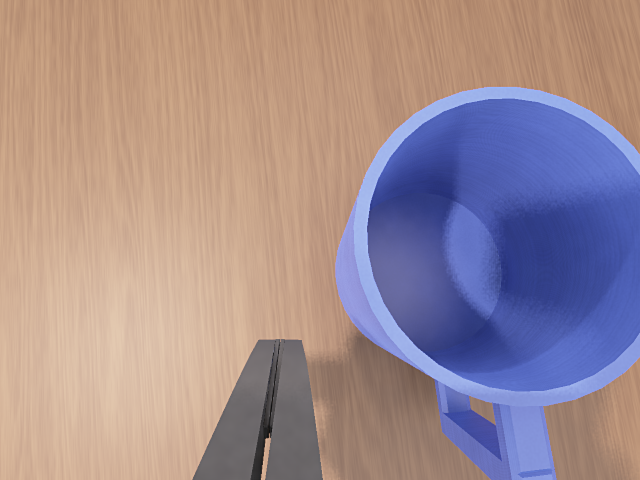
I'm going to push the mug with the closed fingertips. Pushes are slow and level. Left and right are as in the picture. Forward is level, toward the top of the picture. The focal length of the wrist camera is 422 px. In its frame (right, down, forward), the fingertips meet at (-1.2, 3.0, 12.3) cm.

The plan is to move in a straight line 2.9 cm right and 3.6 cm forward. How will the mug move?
It slides, and turns clockwise by about 20° (seen from above).
